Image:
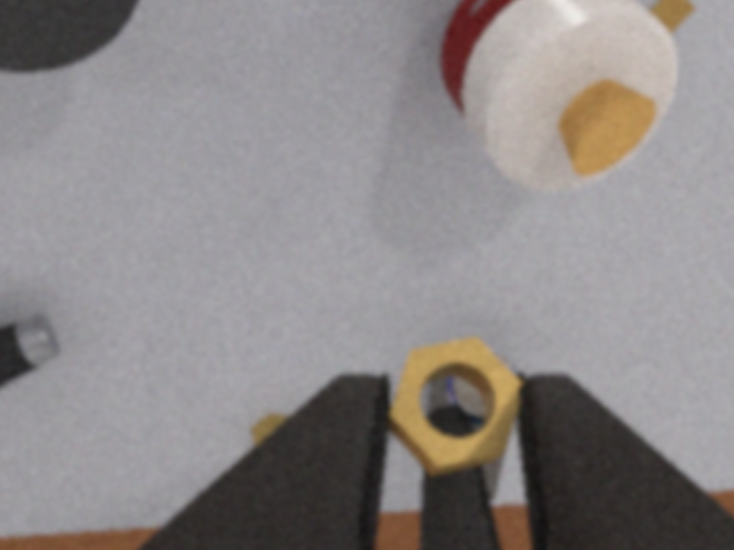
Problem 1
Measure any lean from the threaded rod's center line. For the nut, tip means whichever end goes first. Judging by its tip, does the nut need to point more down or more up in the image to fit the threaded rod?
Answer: up
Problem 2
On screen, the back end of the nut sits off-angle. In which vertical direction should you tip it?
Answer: Down
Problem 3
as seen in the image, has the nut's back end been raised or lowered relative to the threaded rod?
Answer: it's been raised.
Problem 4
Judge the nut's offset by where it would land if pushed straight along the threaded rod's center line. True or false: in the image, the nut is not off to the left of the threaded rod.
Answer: False
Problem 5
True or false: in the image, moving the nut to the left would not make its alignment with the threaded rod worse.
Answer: False
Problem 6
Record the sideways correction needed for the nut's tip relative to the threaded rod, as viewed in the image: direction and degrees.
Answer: Right, 10°
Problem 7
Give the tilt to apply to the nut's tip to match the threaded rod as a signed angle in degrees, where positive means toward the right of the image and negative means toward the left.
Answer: +10°
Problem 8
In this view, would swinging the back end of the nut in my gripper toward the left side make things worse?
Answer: No
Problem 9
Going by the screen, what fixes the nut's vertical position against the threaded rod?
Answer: Bring it higher
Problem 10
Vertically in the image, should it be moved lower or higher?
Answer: Higher
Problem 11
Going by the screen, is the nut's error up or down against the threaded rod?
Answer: The error is down on the screen.
